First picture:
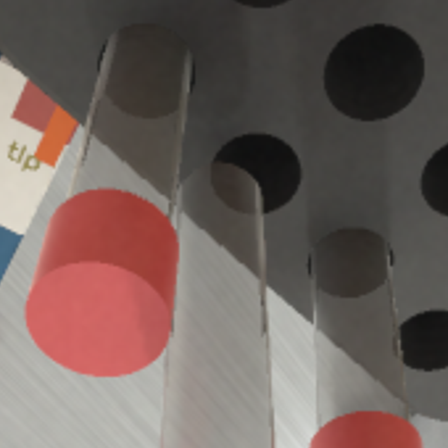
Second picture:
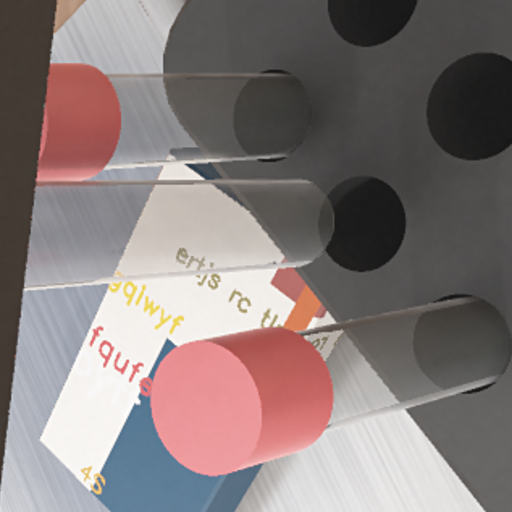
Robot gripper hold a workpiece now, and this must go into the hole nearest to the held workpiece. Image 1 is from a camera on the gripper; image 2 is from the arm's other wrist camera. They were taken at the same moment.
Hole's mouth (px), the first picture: [255, 175]
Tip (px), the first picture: [218, 198]
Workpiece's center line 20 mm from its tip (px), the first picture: [218, 301]
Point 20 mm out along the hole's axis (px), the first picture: [252, 278]
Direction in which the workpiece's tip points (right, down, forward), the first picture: [0.03, -0.71, 0.70]
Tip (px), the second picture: [298, 222]
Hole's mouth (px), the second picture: [360, 224]
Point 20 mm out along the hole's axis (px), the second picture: [251, 238]
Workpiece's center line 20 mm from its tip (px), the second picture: [189, 228]
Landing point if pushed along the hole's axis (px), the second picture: [328, 219]
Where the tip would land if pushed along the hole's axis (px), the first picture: [220, 171]
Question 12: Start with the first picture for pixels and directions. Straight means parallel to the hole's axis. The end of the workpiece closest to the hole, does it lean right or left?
It leans left.
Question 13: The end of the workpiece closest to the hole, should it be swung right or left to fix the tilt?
It should be swung right.
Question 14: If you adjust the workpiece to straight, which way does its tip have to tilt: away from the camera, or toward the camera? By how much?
Toward the camera, 2.7 degrees
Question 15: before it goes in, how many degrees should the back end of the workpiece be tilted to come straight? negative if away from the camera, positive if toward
-2.7°
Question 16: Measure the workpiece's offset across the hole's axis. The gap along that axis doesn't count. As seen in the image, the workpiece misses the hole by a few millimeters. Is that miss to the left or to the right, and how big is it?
To the left, 4 mm
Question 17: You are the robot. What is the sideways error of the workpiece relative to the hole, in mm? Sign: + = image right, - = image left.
-4 mm
